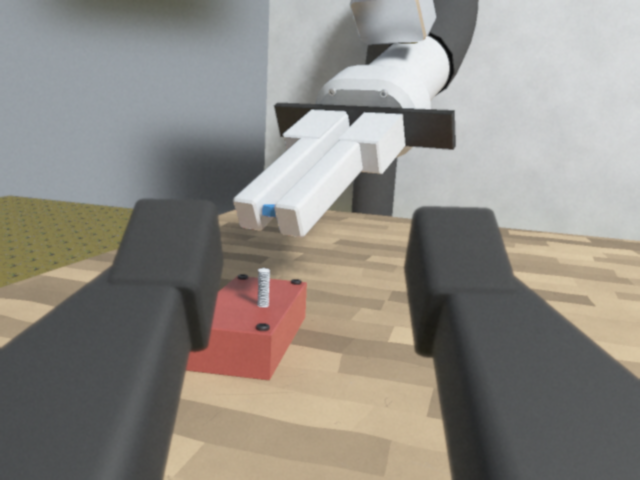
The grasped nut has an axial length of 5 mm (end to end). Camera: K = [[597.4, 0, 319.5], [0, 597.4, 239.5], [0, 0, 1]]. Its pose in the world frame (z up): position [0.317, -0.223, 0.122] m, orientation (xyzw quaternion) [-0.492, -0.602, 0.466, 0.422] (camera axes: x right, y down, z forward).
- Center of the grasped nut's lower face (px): [272, 215]
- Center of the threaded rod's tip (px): [263, 270]
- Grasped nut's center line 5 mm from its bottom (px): [273, 205]
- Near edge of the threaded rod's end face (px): [263, 271]
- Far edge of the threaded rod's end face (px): [264, 268]
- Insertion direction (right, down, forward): [-0.05, 0.98, 0.21]
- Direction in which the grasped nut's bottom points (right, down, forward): [-0.08, 0.98, 0.18]
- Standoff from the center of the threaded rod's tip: 29.3 mm
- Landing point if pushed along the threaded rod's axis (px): [270, 273]
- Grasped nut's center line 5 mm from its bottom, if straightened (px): [272, 205]
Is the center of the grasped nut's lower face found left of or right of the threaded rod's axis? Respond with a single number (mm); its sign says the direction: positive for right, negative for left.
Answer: 3.4
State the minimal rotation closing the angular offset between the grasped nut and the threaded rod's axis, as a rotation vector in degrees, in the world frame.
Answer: [2, 2, 0]
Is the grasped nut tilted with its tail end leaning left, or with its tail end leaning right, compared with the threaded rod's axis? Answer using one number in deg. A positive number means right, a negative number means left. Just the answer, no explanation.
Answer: 2
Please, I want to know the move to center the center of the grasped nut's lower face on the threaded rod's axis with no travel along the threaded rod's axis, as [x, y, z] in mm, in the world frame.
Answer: [-4.8, -4.7, 0.0]
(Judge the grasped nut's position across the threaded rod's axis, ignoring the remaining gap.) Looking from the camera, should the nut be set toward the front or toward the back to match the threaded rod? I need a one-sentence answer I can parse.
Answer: It should be set toward the back.
